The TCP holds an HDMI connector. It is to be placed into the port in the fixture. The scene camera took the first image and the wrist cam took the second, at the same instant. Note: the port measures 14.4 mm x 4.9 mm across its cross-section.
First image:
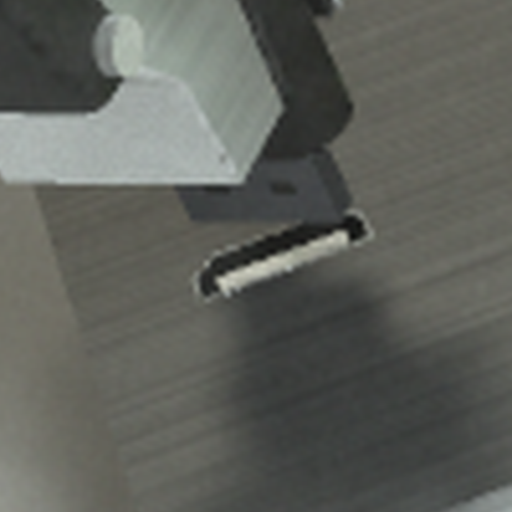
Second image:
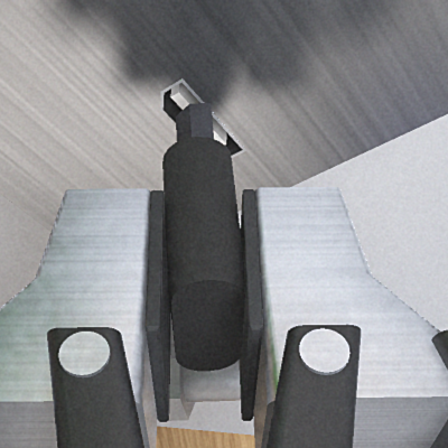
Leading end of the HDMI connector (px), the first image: (277, 205)
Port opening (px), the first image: (279, 251)
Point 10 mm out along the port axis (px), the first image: (245, 158)
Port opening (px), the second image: (199, 125)
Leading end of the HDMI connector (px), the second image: (193, 142)
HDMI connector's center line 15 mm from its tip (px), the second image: (200, 229)
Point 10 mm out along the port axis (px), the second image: (197, 177)
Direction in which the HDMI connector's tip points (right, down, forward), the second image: [-0.07, -0.83, 0.55]
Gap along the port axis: 4 mm
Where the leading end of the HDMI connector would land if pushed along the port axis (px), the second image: (194, 120)
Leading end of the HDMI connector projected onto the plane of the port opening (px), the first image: (292, 246)

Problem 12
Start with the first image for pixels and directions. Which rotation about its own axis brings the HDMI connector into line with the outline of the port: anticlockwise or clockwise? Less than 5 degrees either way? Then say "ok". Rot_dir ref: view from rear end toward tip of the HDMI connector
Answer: Anticlockwise

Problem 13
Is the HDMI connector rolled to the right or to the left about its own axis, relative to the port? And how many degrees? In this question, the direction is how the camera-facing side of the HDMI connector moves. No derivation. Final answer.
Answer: 36 degrees left

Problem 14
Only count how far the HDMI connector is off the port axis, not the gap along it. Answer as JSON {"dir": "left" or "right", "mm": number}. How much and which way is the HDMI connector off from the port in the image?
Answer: {"dir": "right", "mm": 1}

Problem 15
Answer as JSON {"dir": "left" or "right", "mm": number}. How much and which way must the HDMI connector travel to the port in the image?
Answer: {"dir": "left", "mm": 1}

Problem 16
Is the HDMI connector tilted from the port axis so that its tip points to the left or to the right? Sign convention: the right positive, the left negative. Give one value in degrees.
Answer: +4

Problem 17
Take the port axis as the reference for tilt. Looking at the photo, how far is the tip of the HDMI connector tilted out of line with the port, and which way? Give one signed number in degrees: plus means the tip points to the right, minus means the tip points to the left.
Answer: 4°

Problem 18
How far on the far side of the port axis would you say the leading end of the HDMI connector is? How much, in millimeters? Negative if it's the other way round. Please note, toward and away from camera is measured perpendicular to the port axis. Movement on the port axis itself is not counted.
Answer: 0

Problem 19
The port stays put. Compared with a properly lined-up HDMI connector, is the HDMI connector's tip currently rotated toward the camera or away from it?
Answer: The tip is rotated 3° away from the camera.

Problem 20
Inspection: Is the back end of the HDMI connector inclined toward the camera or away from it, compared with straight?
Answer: The back end is inclined 3° toward the camera.
